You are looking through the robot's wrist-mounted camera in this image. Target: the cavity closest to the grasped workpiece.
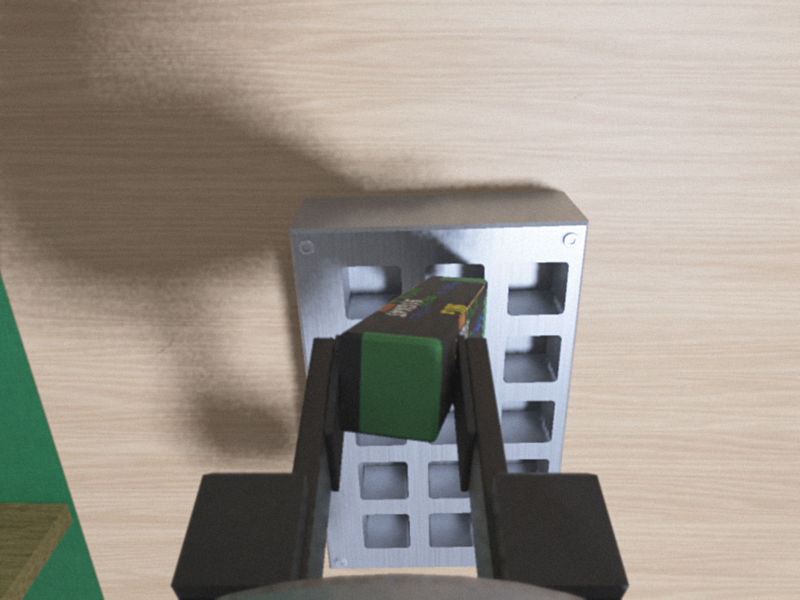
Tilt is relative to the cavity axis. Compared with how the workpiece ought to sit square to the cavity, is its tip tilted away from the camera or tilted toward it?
Away from the camera

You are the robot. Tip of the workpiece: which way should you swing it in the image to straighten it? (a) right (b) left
b

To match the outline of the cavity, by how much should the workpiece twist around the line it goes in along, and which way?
Anticlockwise, 1.9°.

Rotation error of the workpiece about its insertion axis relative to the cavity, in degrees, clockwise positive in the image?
+1.9
